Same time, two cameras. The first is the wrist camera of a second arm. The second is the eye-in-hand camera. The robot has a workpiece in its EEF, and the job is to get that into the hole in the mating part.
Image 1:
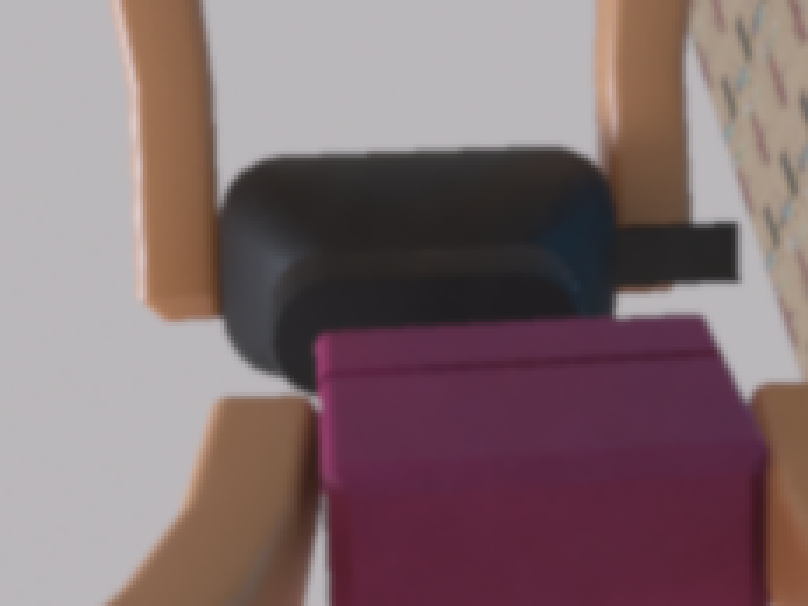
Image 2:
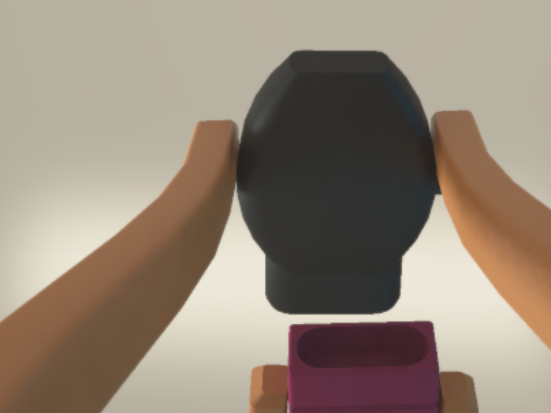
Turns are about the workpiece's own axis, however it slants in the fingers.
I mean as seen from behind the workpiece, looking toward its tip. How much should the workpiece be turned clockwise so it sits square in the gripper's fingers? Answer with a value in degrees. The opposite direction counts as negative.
0
